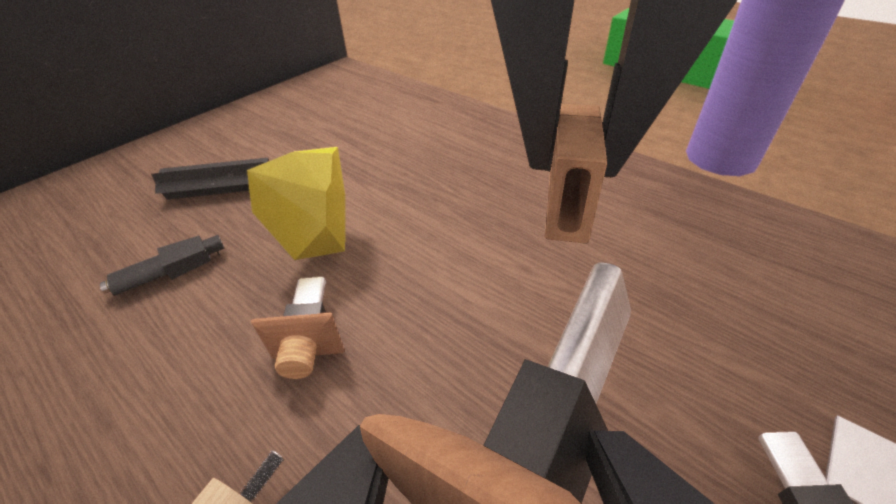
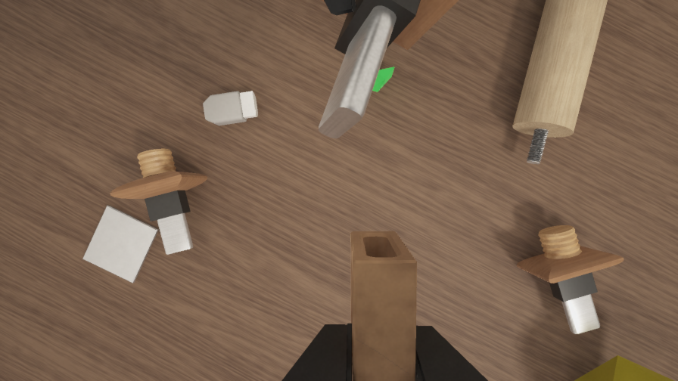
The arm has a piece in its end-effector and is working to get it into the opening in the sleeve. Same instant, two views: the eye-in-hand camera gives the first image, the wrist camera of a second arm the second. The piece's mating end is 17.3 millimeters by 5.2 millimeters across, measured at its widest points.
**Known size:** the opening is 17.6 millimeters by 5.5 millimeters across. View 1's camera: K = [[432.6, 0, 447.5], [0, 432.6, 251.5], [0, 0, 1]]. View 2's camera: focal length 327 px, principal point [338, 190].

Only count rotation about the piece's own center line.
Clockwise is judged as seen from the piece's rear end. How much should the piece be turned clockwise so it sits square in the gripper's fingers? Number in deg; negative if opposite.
27
